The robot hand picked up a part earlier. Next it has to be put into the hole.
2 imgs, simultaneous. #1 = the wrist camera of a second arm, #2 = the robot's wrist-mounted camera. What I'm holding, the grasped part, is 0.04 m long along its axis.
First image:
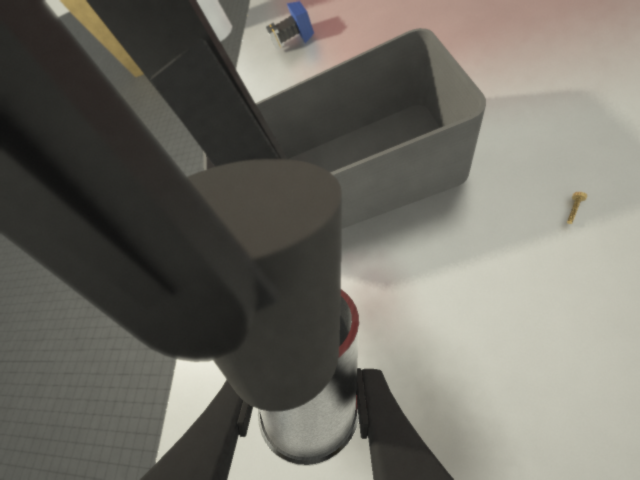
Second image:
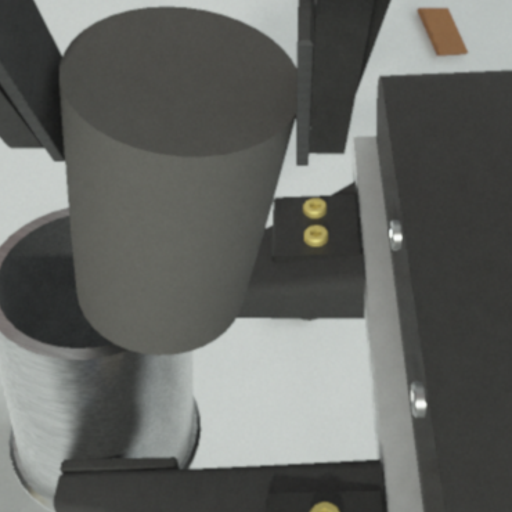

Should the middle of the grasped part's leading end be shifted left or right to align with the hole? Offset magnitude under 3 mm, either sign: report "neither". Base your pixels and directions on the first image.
right
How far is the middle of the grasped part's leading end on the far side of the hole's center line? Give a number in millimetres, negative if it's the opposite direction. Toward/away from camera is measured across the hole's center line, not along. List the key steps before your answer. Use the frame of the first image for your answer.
The first image: leading end at (284, 351), hole at (299, 317)
The second image: leading end at (161, 285), hole at (89, 275)
Let g be the gap along the axis, d the offset away from the first image's camera, and s the offset to the right in the first image
s ≈ -4.7 mm
In the first image it looks -6.9 mm out along the axis: 0.68 g + 0.73 d + 0.03 s = -6.9
In the second image it looks 10.2 mm across the axis (right is positive): -1.0 d + 0.04 s = 10.2
Solving: g = 1.2 mm, d = -10.4 mm
Final answer: -10.4
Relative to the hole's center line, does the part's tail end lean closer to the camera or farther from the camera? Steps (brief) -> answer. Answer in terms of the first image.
If it were straight, the part would be seen about 37° from end-on
It's seen about 33° from end-on
Its tail end leans 37 - 33 = 4° closer to the camera, so its leading end points farther from the camera
Final answer: closer
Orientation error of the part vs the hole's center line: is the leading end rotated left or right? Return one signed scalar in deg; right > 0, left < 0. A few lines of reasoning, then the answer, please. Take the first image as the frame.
Leading end at (284, 351)
30 mm back along its center line: (255, 249)
If it were straight, that would be at (265, 239)
The difference has a component of 10.3 px left
At about 6.15 px/mm, that's 10.3 / 6.15 = 1.7 mm
Its tail end leans asin(1.7 / 30) = 3° that way, so its leading end points right
Final answer: 3
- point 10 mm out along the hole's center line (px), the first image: (296, 288)
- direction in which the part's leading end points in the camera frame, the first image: [0.07, 0.80, 0.59]
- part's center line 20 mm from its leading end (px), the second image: (171, 190)
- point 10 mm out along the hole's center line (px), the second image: (84, 228)
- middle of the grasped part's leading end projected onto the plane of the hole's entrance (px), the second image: (162, 291)
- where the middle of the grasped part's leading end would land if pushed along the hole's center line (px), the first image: (284, 355)
